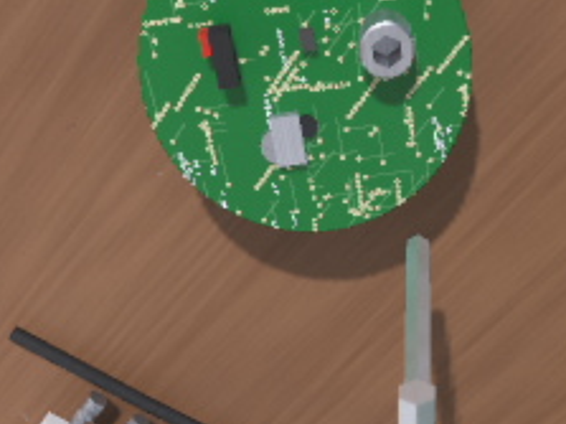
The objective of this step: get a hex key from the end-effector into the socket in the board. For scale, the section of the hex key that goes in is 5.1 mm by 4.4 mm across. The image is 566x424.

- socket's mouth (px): (387, 51)
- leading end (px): (417, 245)
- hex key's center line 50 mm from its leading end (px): (417, 402)
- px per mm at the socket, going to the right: 5.6
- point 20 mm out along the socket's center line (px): (395, 96)
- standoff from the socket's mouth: 3.7 mm
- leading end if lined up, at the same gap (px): (388, 59)
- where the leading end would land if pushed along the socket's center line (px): (416, 236)
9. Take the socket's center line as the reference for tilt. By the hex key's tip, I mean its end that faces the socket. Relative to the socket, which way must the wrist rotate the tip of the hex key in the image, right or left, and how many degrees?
Left, 5 degrees
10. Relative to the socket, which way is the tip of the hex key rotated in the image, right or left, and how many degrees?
Right, 5 degrees
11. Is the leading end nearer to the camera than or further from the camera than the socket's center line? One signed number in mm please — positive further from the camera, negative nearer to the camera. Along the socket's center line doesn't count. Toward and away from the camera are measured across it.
+37.0
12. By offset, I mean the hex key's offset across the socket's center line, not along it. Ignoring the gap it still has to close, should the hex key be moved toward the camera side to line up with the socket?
Yes
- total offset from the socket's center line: 37.0 mm
